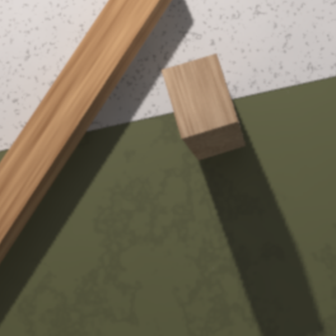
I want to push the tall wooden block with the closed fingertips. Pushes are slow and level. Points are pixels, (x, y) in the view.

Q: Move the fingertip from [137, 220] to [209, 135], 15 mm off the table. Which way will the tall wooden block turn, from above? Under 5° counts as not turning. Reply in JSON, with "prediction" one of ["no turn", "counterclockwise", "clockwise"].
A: {"prediction": "counterclockwise"}
